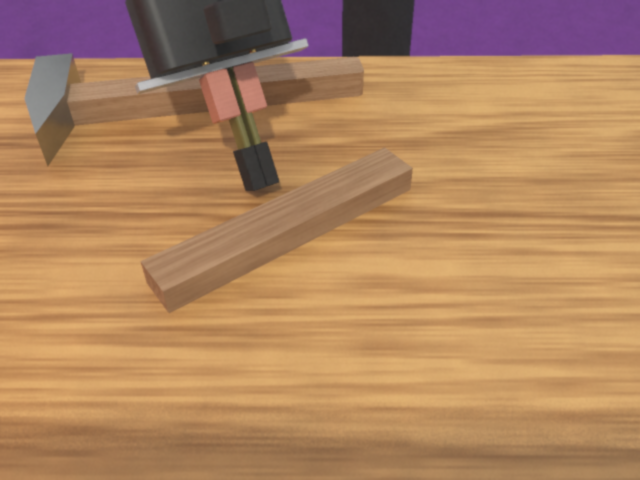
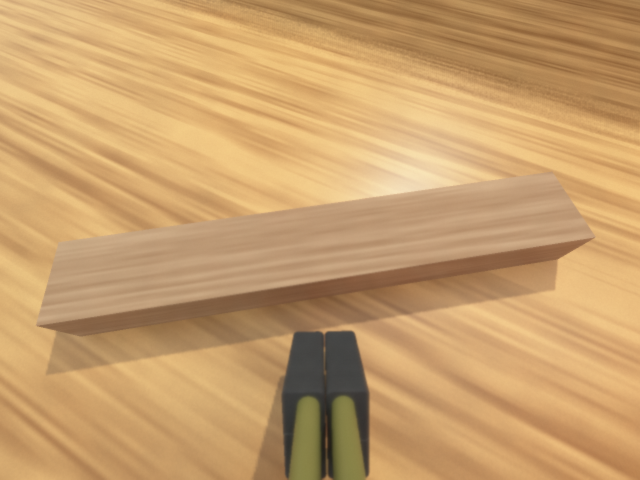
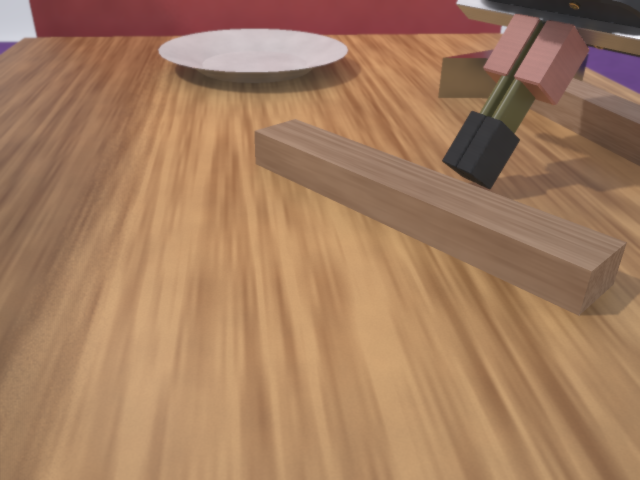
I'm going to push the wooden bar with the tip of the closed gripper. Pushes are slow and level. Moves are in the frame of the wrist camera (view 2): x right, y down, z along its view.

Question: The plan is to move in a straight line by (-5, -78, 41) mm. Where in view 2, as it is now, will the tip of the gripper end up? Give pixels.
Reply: (312, 163)

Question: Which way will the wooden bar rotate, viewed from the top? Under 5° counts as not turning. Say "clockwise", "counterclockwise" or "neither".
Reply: clockwise
